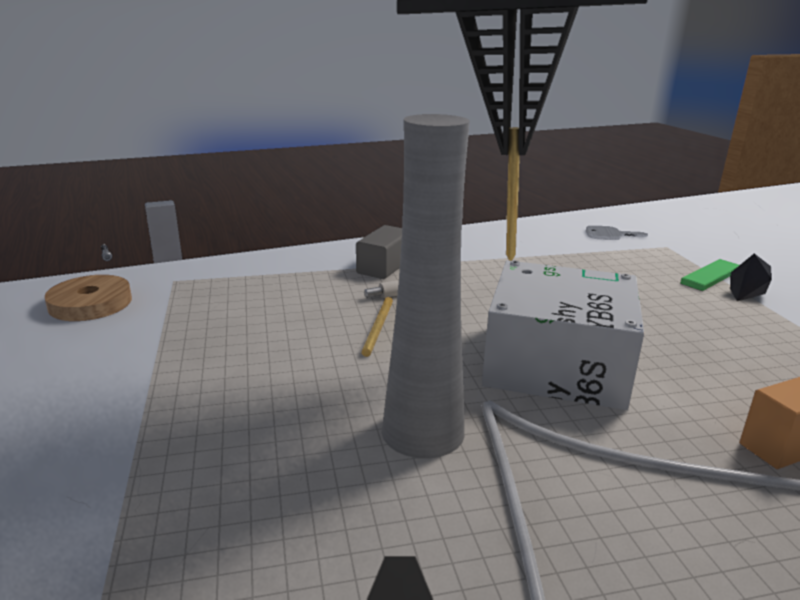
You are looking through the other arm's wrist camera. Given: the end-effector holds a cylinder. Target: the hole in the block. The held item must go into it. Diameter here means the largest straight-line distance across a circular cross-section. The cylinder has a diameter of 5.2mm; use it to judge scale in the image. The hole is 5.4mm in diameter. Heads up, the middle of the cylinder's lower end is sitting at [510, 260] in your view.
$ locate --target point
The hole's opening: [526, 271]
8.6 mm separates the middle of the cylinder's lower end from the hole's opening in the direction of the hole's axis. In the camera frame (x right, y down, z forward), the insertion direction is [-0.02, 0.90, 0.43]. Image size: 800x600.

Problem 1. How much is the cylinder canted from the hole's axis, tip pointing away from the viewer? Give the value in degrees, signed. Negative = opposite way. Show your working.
If it were straight, the cylinder would be seen about 68° from end-on
It's seen about 69° from end-on
Its rear end leans 69 - 68 = 1° away from the viewer, so its tip points toward the viewer
Final answer: -1
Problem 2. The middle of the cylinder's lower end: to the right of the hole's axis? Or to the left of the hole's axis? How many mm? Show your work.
Tip at [510, 260], hole at [526, 271]
Gap along the axis ≈ 8.6 mm
Pushed straight in, it lands at [509, 275]
Its miss has a component of 17.1 px to the left
Scale that way ≈ 1.97 px/mm
Offset = 17.1 / 1.97 = 8.7 mm
Final answer: 8.7 mm left
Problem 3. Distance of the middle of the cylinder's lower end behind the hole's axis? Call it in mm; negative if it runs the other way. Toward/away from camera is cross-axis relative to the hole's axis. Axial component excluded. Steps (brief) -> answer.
Tip at [510, 260], hole at [526, 271]
Gap along the axis ≈ 8.6 mm
Pushed straight in, it lands at [509, 275]
Its miss has a component of 5.9 px toward the viewer
Scale that way ≈ 0.75 px/mm
Offset = 5.9 / 0.75 = 7.9 mm
Final answer: -7.9
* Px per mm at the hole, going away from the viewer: 0.7
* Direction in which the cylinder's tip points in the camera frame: [0.04, 0.91, 0.41]
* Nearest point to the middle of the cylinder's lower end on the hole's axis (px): [528, 256]
